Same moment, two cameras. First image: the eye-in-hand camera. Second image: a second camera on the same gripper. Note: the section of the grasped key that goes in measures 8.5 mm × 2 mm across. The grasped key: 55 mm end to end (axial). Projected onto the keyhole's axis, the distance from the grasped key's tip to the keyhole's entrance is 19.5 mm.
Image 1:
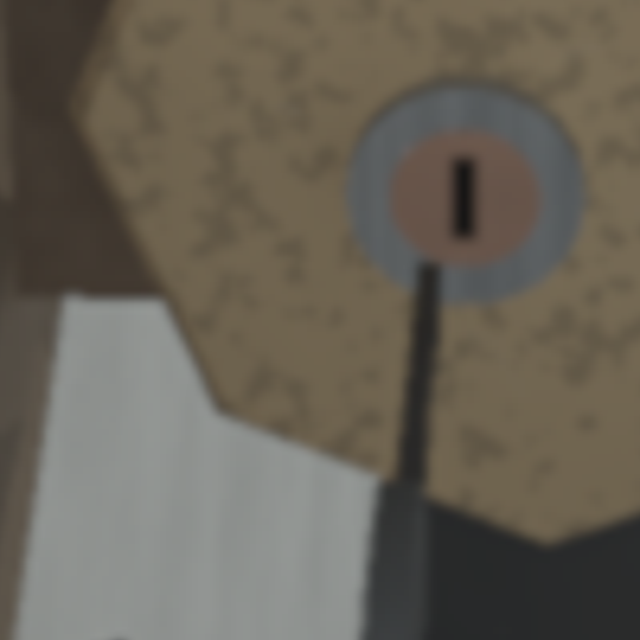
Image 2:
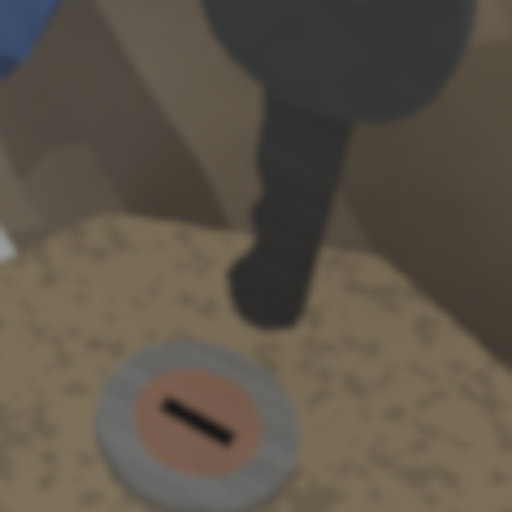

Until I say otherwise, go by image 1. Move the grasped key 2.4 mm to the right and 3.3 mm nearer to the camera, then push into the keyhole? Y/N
No. That move goes the wrong way. Shift the grasped key 2.4 mm to the right and 3.3 mm further from the camera. Then slide it straight in.
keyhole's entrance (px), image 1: (465, 198)
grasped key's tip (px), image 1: (431, 285)
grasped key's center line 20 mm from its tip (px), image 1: (416, 438)
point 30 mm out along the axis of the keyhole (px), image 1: (450, 400)
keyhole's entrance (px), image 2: (197, 421)
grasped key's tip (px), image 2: (257, 320)
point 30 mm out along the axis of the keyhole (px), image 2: (229, 254)
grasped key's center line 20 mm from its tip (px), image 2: (286, 192)
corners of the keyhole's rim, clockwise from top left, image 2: (168, 395), (238, 434), (227, 449), (157, 409)
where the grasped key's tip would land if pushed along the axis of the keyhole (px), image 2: (233, 424)
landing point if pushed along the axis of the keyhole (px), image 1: (442, 164)
